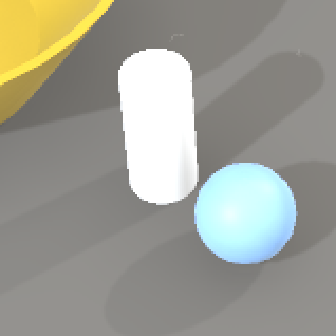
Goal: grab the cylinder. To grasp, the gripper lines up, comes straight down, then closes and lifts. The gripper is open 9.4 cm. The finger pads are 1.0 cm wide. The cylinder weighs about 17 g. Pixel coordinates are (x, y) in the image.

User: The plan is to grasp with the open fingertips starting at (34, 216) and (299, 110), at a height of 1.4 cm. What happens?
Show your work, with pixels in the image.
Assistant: Way in: clear.
The fingers overlap it by 3.5 cm from their tips.
Width at the pads: 2.1 cm
Once gripped, the pads press on it about 10° from head-on.
Weight: about 17 g
Center of mass: (159, 127), 0.7 cm horizontally from the middle of where it's gripped
The pads can hold that.
Answer: It's held firmly, and lifts cleanly.
